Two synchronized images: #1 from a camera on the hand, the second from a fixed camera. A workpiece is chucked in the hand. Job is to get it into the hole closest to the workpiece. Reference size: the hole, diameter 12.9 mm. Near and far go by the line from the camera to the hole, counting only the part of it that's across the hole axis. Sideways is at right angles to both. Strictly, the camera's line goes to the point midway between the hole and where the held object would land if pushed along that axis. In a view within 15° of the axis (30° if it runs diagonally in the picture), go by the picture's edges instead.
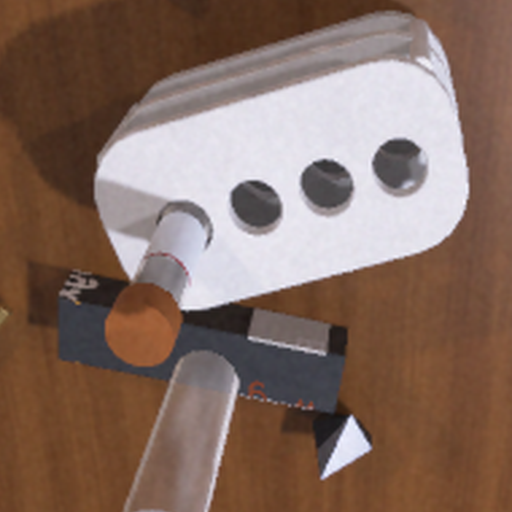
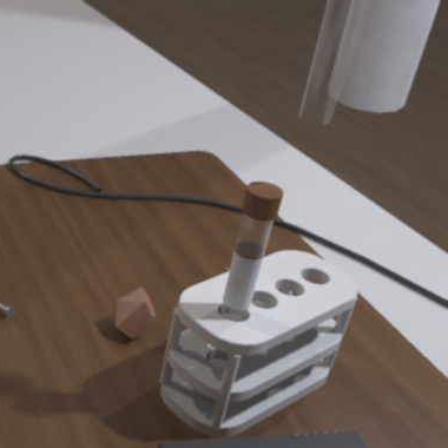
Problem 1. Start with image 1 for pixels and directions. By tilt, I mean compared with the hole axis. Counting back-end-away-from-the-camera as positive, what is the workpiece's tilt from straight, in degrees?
-2.4 degrees

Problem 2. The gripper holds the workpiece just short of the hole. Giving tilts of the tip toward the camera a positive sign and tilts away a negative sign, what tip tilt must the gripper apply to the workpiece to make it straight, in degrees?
+2.4°
